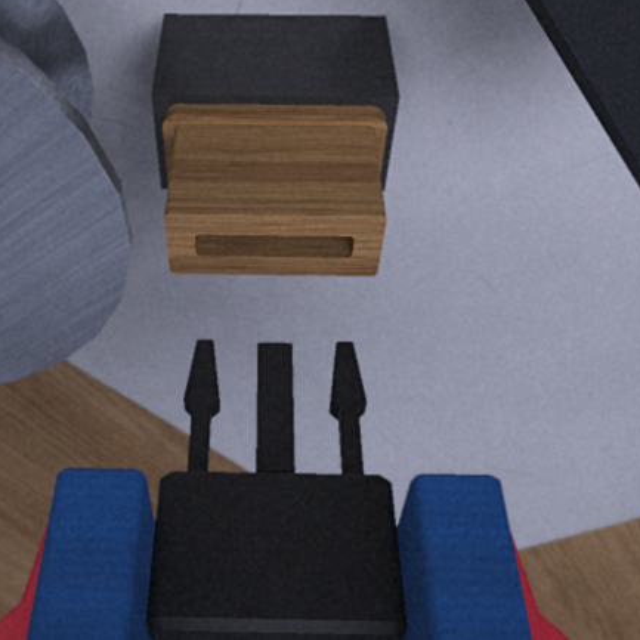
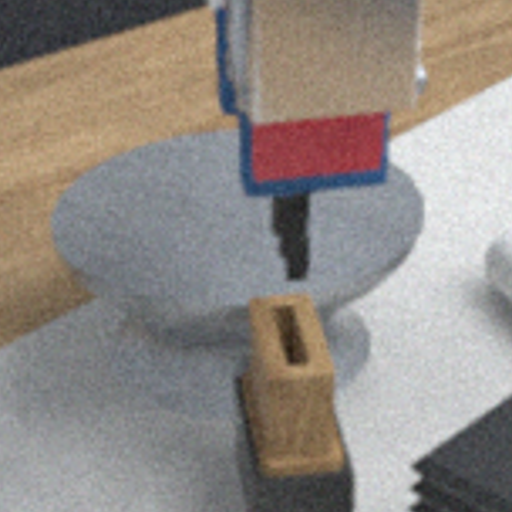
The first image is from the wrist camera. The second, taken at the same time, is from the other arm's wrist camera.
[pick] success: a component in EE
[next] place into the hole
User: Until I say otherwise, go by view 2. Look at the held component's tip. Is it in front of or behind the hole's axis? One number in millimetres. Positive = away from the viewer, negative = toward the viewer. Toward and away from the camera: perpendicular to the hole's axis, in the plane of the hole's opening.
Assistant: 0.0

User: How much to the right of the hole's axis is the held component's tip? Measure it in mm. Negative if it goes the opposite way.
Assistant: 0.0
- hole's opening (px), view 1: [274, 246]
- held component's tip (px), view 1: [274, 349]
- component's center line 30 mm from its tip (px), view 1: [275, 569]
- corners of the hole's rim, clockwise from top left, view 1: [194, 234], [354, 236], [352, 257], [196, 255]
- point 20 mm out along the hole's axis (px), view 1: [274, 354]
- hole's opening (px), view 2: [290, 334]
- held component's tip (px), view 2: [289, 254]
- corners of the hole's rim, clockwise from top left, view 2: [270, 306], [292, 303], [311, 364], [287, 366]
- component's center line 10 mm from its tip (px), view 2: [289, 210]
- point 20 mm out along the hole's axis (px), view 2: [289, 251]
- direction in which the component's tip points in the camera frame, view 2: [0.09, 0.81, 0.58]
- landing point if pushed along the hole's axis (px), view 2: [290, 334]
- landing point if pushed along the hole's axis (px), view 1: [274, 246]
